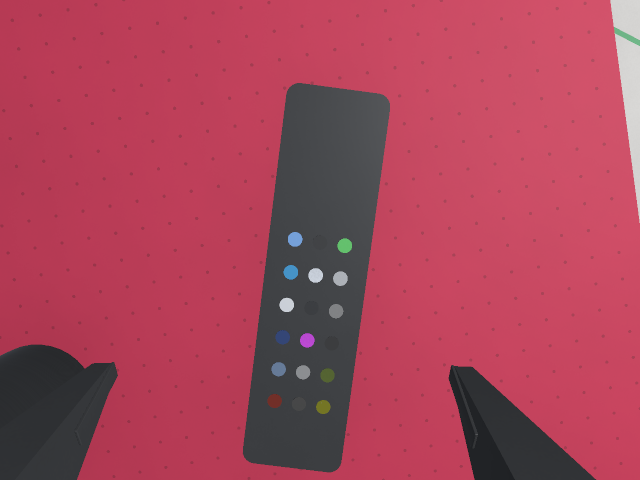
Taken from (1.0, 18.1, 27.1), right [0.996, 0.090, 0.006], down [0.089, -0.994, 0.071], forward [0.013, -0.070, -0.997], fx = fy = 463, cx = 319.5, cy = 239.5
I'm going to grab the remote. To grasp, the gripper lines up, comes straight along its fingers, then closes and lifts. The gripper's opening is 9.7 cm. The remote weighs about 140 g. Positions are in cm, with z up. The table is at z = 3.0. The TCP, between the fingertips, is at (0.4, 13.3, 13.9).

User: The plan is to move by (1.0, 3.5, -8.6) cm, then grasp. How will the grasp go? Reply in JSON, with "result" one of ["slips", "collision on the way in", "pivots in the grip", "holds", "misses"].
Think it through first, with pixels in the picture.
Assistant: Open fingertips: (219, 234) and (425, 237)
Their height above the table: 2.3 cm
Way in: clear.
Between the pads: nothing. They close 0.2 cm short of it.
Answer: {"result": "misses"}

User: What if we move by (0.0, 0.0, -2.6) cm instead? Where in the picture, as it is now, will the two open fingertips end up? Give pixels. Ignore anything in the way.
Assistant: (149, 342) and (428, 345)

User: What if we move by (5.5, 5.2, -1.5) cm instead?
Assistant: (319, 207) and (624, 211)

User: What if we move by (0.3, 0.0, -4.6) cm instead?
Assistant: (176, 327) and (424, 329)

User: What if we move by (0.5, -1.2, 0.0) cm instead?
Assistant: (132, 409) and (463, 412)

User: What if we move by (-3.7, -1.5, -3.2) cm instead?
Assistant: (49, 368) and (318, 370)
